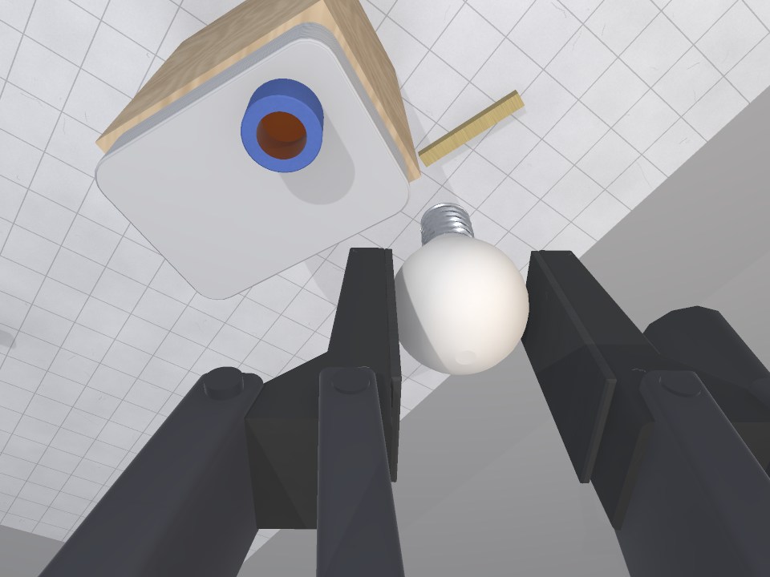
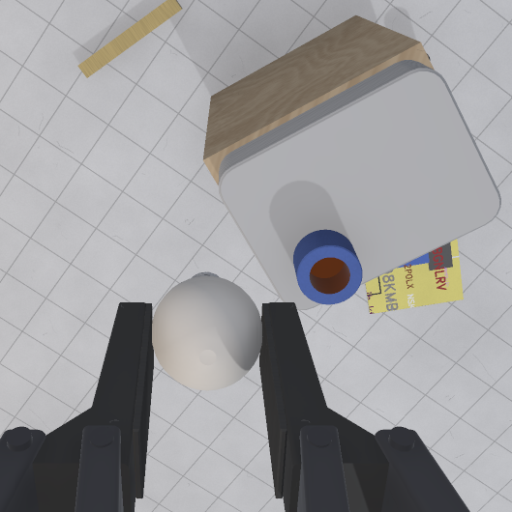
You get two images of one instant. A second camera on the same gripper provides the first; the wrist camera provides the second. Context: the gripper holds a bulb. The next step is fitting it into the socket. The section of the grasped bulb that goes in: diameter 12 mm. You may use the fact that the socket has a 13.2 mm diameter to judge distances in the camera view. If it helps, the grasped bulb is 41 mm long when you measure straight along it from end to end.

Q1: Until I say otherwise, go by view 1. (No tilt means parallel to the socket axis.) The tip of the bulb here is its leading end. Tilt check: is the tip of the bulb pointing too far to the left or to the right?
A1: right
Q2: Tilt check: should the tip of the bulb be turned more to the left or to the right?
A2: left
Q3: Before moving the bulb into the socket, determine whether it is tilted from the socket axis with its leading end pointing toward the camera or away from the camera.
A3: toward
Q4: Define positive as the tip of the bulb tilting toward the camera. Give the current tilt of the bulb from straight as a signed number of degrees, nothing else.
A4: 6
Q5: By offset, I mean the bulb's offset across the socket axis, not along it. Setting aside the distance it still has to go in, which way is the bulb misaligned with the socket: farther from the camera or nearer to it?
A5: Farther
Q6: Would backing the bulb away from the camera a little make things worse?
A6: Yes
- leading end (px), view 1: [445, 222]
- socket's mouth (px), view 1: [281, 136]
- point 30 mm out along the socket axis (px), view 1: [270, 188]
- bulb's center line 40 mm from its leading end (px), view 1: [465, 352]
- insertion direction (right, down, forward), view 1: [-0.05, -0.59, 0.80]
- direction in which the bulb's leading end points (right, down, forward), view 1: [-0.01, -0.67, 0.74]
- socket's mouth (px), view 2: [329, 275]
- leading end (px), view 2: [205, 290]
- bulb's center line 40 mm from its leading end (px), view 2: [207, 354]
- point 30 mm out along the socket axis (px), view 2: [344, 321]
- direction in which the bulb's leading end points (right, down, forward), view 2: [0.00, -0.19, 0.98]
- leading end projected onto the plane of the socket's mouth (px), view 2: [208, 248]
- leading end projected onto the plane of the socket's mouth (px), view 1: [429, 166]
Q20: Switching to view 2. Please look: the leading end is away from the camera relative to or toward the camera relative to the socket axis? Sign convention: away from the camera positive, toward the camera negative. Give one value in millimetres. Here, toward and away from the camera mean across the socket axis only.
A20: -15
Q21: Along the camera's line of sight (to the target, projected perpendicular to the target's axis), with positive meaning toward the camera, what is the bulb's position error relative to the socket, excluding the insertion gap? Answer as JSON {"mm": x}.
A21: {"mm": 15}
